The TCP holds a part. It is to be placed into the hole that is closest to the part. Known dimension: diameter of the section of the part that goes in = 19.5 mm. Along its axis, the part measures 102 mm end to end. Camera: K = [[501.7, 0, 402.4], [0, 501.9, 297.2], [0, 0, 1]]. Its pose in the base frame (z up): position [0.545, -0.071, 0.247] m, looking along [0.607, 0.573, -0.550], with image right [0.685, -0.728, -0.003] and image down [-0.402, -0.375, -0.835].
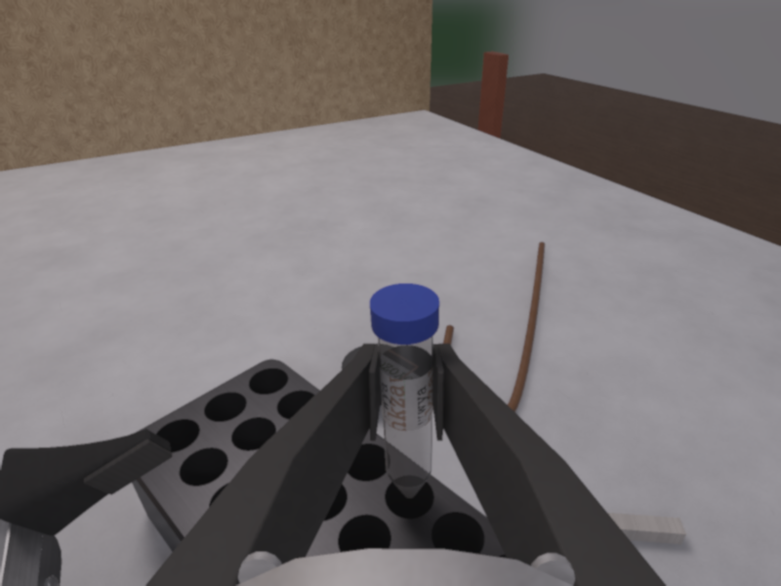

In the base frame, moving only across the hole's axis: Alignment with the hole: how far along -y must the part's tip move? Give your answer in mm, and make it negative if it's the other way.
0
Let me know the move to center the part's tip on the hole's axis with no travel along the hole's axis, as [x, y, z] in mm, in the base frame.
[0.0, 0.1, 0.0]
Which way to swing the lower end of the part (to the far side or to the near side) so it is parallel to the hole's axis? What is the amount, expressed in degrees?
Far side, 1 degree
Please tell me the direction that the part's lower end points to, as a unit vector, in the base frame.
[0.01, -0.02, -1.00]
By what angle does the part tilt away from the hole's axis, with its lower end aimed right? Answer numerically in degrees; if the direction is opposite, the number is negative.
1
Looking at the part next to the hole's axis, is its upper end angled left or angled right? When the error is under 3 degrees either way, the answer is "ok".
ok
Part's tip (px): x=409, y=493
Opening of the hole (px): x=409, y=496
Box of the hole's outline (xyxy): [384, 475, 434, 518]
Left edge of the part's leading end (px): x=404, y=493
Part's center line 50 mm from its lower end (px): x=407, y=412
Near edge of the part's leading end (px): x=409, y=498
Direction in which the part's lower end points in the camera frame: [0.02, 0.84, 0.54]
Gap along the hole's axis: 2 mm
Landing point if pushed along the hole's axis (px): x=409, y=496
